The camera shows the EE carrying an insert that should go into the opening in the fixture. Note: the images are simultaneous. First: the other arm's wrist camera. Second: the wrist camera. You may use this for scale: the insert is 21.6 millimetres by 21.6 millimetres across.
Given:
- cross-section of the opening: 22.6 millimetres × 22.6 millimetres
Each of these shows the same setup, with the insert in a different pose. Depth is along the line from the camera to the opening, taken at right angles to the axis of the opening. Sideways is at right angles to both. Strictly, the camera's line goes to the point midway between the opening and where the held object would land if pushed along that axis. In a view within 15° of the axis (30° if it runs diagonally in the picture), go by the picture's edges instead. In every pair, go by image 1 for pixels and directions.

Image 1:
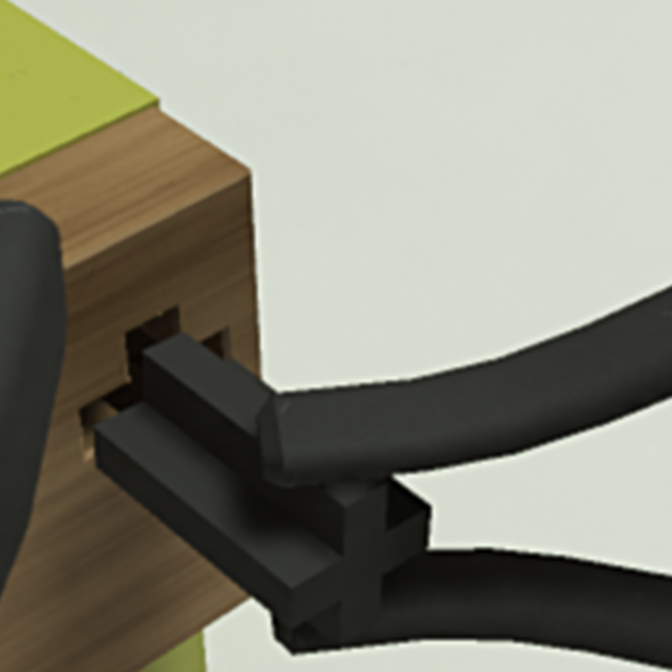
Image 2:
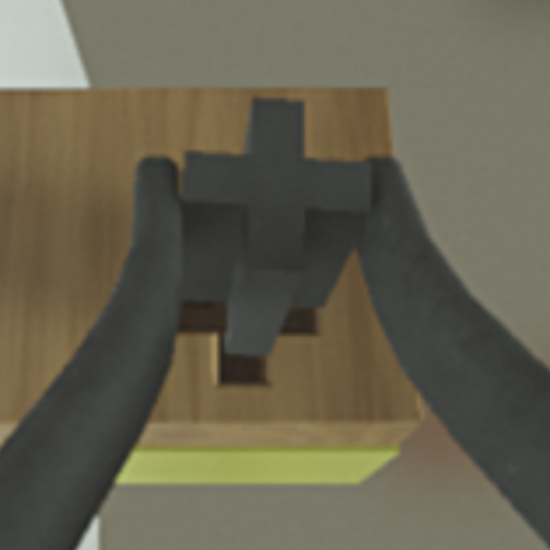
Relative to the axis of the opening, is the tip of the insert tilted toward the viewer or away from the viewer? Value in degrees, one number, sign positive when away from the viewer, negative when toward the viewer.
0

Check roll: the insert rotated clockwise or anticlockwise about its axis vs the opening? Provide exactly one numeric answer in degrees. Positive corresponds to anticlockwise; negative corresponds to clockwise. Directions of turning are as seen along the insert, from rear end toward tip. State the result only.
-4

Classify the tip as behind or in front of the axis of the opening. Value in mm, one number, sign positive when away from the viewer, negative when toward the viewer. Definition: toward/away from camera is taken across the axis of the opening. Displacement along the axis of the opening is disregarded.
-2.3
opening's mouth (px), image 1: (157, 392)
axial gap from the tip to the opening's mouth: 4.6 mm

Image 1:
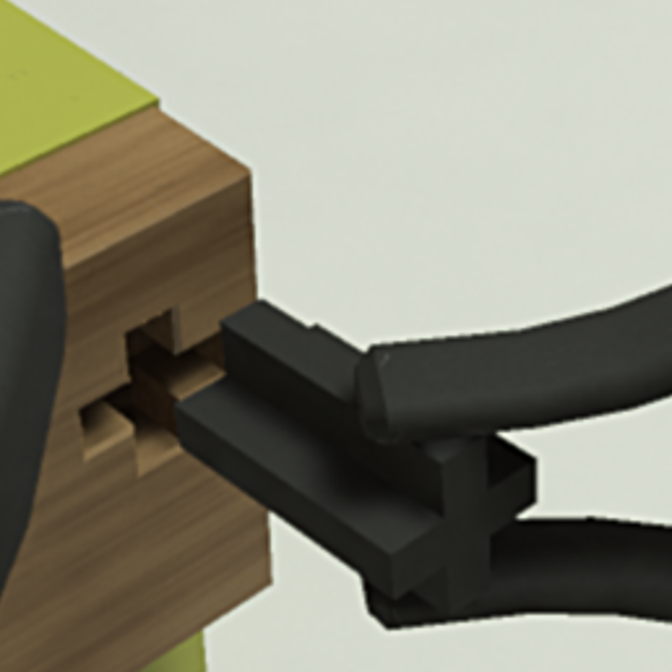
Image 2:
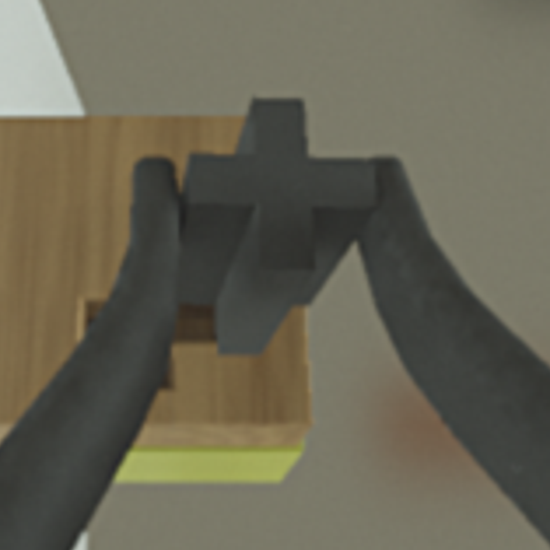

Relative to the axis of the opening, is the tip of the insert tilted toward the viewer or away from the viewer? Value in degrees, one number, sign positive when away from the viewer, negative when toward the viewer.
4

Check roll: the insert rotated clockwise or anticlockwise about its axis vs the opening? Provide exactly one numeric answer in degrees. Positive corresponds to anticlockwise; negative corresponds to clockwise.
0

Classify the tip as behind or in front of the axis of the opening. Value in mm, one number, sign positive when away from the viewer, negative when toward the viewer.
-10.5
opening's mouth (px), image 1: (157, 392)
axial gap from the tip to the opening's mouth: 18.6 mm

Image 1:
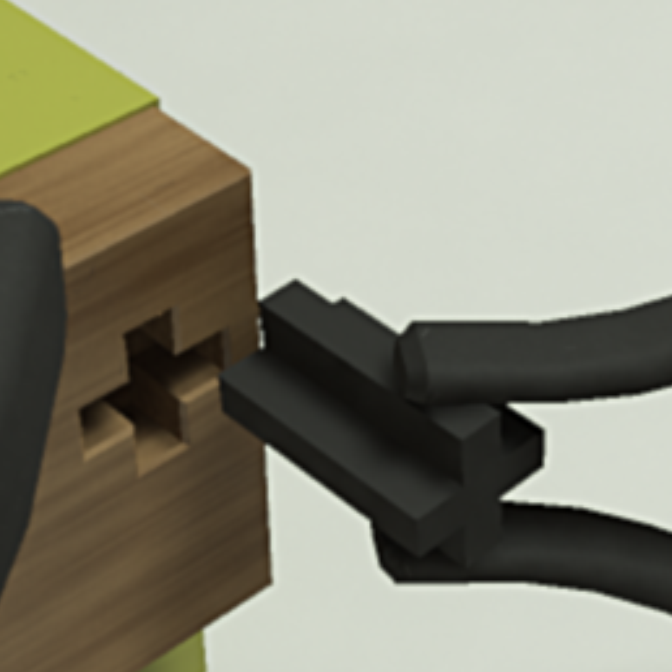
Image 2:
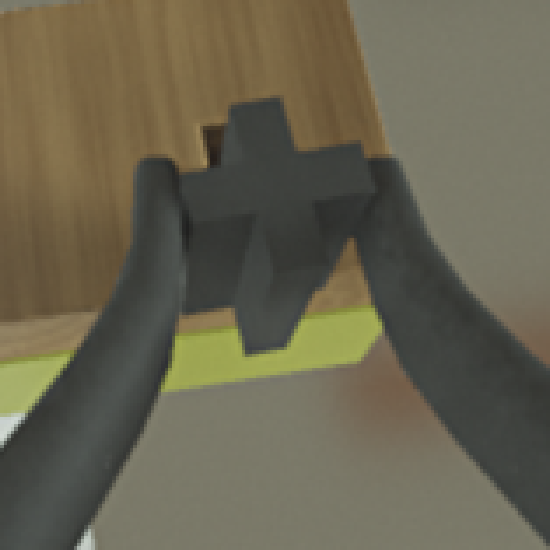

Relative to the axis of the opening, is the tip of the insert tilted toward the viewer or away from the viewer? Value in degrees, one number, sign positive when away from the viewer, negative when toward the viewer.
0

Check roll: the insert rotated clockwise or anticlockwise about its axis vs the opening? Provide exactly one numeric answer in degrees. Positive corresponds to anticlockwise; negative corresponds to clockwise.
3

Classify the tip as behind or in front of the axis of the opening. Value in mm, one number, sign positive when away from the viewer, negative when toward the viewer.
11.6
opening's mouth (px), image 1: (157, 392)
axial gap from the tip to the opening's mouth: 3.5 mm

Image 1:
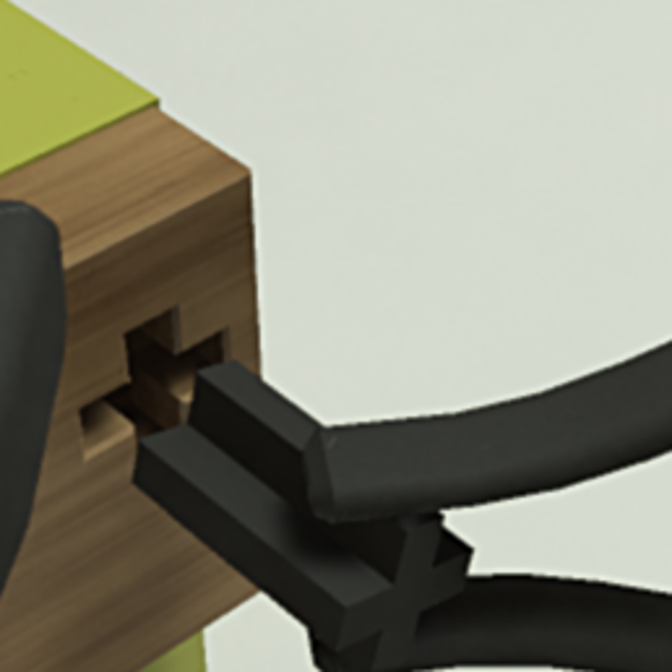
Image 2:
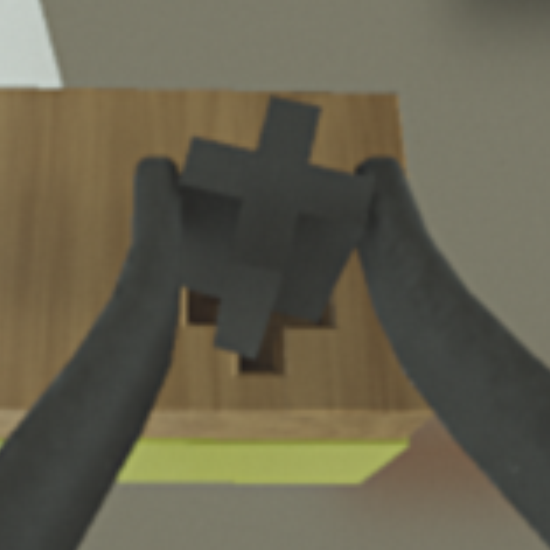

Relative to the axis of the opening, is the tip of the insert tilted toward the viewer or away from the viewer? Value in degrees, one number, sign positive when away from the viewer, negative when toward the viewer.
-2

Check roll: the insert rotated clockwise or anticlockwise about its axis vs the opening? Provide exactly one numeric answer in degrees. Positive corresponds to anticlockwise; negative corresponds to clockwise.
-15

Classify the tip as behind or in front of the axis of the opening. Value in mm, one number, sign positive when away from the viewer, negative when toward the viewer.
2.0
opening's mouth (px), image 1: (157, 392)
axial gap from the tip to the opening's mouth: 8.4 mm

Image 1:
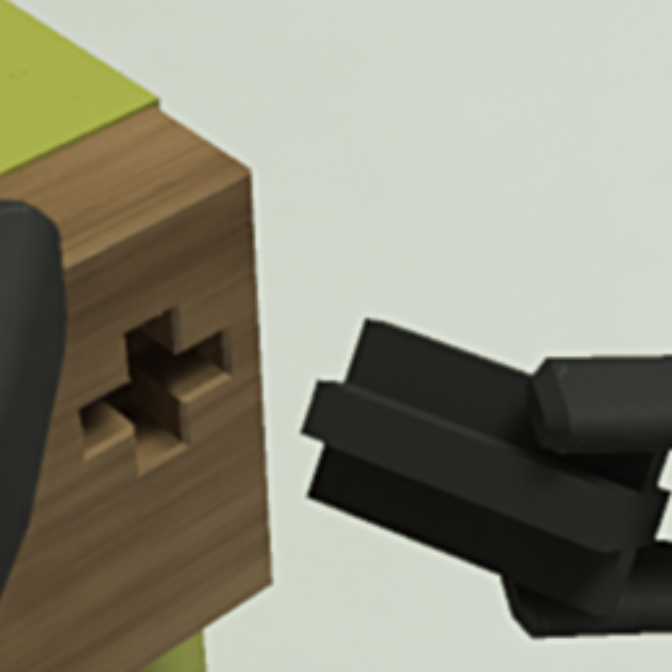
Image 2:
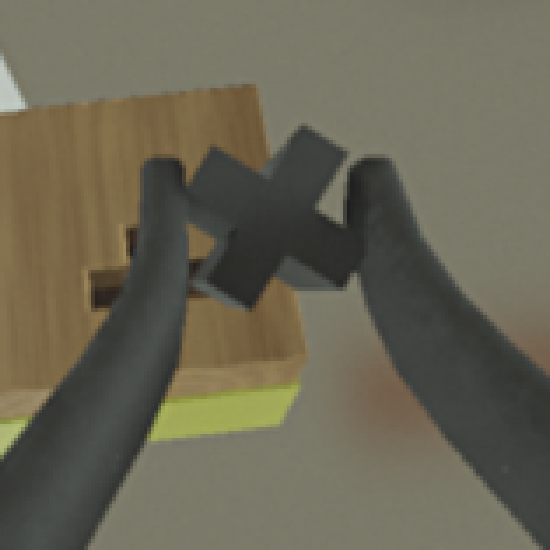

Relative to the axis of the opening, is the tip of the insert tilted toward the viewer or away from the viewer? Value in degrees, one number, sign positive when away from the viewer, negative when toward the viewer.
-12

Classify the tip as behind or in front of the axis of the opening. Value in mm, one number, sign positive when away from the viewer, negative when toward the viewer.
-8.8
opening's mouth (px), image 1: (157, 392)
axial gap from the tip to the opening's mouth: 30.6 mm
